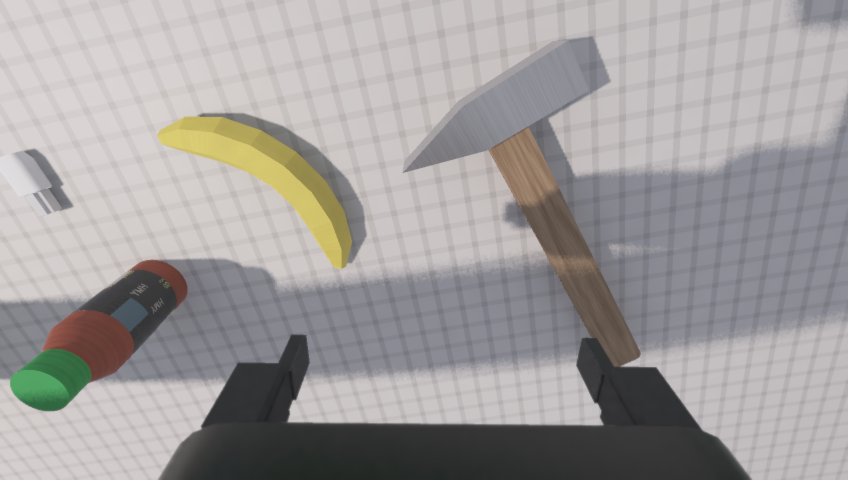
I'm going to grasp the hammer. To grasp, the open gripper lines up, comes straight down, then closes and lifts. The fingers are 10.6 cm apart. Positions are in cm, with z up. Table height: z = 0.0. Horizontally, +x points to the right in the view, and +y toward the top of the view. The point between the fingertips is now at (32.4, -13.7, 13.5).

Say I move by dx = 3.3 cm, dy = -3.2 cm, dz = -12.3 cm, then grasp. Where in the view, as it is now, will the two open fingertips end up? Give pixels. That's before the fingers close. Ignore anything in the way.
(406, 268) and (559, 270)

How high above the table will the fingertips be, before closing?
1.3 cm

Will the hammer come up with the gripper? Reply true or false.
false
